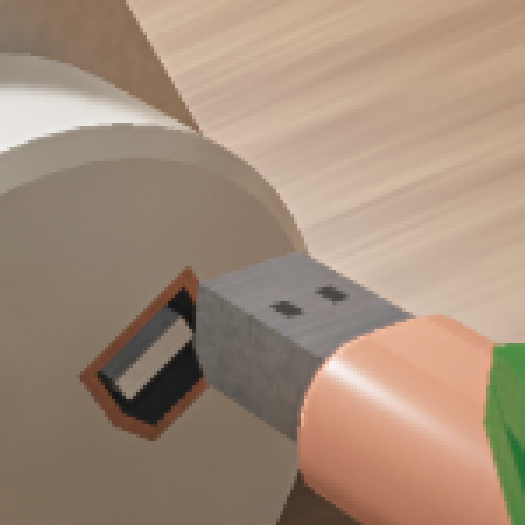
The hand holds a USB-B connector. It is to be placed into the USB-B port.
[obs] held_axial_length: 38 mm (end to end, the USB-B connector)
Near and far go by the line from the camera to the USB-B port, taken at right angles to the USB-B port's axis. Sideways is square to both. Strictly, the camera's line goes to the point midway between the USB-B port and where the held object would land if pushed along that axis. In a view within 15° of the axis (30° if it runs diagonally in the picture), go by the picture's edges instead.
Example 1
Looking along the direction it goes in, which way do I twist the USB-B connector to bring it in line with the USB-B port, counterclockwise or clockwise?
Twist it 34° counterclockwise.

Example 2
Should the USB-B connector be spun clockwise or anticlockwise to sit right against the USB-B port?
anticlockwise

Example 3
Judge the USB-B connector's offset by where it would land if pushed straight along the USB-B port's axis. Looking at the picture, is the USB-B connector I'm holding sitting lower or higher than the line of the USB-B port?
higher

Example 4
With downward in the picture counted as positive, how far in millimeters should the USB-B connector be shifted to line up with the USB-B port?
+5 mm

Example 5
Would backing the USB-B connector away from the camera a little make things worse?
No

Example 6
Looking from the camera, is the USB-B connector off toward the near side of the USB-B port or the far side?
Near side
